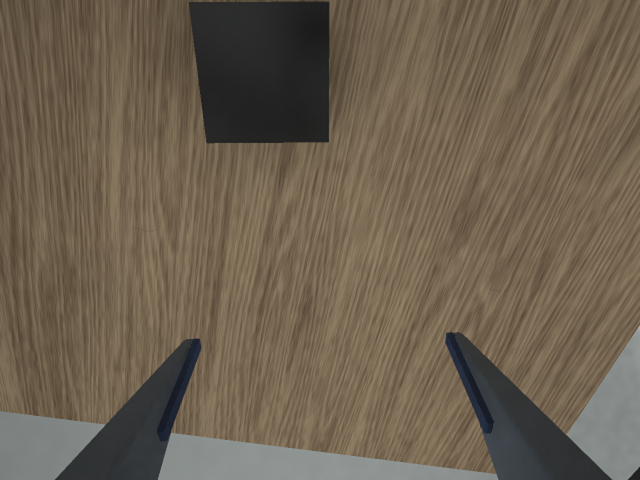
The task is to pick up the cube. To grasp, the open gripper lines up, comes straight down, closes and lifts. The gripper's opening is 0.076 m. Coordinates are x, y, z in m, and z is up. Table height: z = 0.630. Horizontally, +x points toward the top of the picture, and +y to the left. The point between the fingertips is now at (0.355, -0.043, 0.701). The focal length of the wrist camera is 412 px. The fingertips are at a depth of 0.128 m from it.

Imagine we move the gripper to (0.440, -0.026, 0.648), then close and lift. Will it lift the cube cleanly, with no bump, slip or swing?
Yes
